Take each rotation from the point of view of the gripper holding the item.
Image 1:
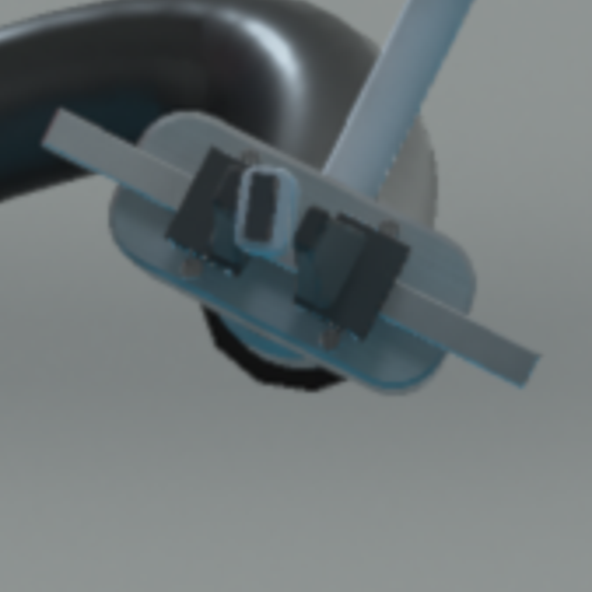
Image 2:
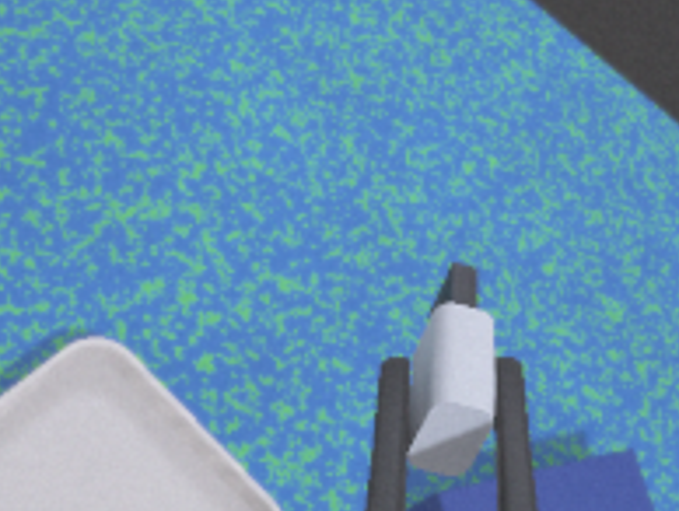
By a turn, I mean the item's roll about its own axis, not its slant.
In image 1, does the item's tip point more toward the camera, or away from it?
Toward
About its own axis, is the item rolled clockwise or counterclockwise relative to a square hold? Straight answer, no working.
Clockwise
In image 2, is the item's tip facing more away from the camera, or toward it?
Away
